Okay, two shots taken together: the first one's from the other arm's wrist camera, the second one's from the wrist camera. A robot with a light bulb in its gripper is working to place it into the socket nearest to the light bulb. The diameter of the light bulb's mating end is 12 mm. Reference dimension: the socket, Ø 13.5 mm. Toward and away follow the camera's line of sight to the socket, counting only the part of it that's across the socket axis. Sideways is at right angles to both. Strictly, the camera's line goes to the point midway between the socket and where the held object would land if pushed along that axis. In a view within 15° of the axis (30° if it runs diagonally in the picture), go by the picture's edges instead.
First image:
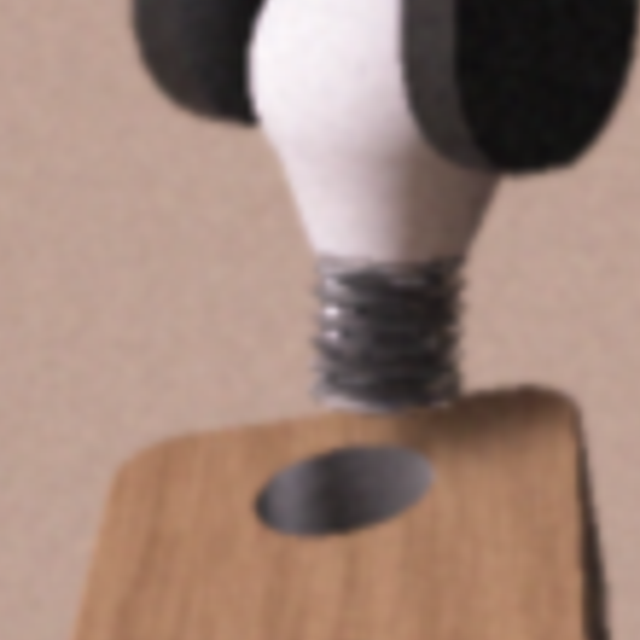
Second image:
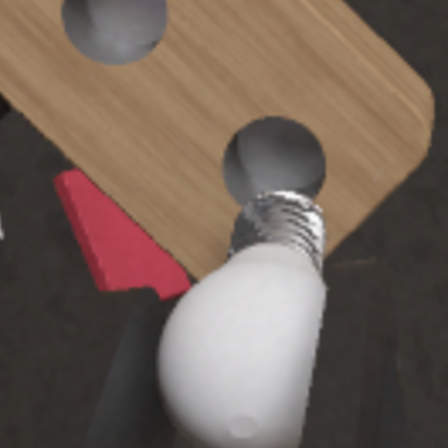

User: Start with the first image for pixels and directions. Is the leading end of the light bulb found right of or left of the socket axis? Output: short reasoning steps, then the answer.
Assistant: Leading end at (385, 396), socket at (343, 489)
Gap along the axis ≈ 4.3 mm
Pushed straight in, it lands at (394, 445)
Its miss has a component of 57.9 px right
Scale that way ≈ 13.44 px/mm
Offset = 57.9 / 13.44 = 4.3 mm
Final answer: right
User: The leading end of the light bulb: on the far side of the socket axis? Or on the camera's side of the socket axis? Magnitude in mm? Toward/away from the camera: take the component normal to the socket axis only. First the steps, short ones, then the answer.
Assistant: The first image: leading end at (385, 396), socket at (343, 489)
The second image: leading end at (281, 227), socket at (274, 167)
Let g be the gap along the axis, d the offset away from the first image's camera, and s the offset to the right in the first image
s ≈ 4.3 mm
In the first image it looks 6.2 mm out along the axis: 0.88 g + 0.48 d - 0.01 s = 6.2
In the second image it looks 4.2 mm across the axis (right is positive): 0.98 d - 0.21 s = 4.2
Solving: g = 4.3 mm, d = 5.2 mm
Final answer: far side, 5.2 mm
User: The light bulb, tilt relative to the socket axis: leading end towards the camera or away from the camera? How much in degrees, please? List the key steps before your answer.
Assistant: If it were straight, the light bulb would be seen about 63° from end-on
It's seen about 74° from end-on
Its tail end leans 74 - 63 = 11° away from the camera, so its leading end points towards the camera
Final answer: towards, 11°
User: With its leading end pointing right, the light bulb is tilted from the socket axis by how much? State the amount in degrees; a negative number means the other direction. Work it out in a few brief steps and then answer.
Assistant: Leading end at (385, 396)
20 mm back along its center line: (397, 140)
If it were straight, that would be at (343, 159)
The difference has a component of 57.7 px right
At about 13.58 px/mm, that's 57.7 / 13.58 = 4.2 mm
Its tail end leans asin(4.2 / 20) = 12° that way, so its leading end points left
Final answer: -12
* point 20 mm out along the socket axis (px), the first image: (298, 251)
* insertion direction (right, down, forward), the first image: [0.09, 0.93, 0.35]
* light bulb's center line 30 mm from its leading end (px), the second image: (251, 386)
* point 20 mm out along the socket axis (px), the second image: (250, 216)
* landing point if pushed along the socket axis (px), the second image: (285, 216)
